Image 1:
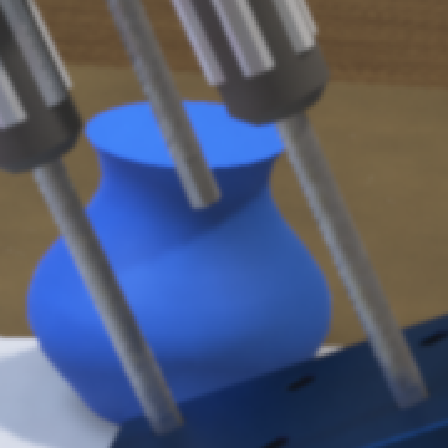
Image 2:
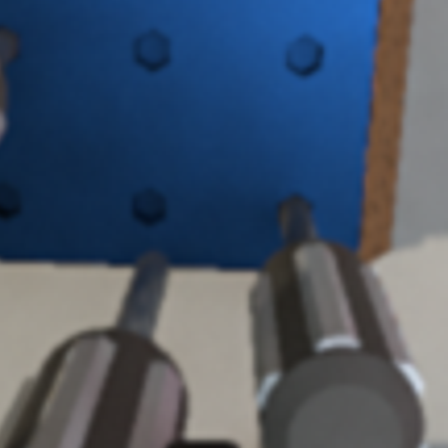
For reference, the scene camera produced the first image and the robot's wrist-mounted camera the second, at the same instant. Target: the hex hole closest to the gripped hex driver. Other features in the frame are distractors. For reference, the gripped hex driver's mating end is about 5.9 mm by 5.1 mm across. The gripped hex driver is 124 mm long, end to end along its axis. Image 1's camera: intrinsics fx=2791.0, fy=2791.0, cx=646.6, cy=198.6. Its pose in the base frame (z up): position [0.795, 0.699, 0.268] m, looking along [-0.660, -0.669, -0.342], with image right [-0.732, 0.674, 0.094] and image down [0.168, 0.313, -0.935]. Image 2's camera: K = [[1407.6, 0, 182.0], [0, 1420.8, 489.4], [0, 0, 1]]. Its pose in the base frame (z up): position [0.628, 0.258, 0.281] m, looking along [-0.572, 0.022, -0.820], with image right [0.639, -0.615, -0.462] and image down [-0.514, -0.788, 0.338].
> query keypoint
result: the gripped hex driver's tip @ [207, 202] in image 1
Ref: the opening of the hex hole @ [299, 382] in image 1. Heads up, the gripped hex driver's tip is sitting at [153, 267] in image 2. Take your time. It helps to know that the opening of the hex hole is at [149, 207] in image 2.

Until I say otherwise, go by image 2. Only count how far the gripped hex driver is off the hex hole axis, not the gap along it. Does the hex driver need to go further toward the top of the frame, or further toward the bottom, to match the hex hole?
Further toward the top
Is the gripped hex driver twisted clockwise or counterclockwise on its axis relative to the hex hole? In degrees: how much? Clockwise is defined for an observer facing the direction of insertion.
Can't tell exactly from this view: somewhere between 25.0 deg clockwise and 7.0 deg counterclockwise. I'd look again from closer, or from another side.
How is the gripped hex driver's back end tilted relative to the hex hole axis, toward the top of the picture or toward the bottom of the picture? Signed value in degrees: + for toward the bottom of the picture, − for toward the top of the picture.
-0.6
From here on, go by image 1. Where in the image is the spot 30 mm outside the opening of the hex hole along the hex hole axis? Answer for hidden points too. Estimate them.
[237, 243]
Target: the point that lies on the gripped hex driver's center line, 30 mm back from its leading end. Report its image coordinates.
[146, 56]
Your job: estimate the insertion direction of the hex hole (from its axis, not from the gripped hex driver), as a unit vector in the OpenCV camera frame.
[0.35, 0.89, 0.30]
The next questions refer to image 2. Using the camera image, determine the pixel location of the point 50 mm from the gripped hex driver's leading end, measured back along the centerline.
[124, 359]
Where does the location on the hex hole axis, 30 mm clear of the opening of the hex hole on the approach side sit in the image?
[141, 245]
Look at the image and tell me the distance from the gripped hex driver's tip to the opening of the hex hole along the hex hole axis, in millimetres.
39.0 mm
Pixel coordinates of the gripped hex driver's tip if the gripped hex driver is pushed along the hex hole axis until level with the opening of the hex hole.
[162, 215]
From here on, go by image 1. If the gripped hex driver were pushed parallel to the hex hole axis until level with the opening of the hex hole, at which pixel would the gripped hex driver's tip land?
[288, 383]
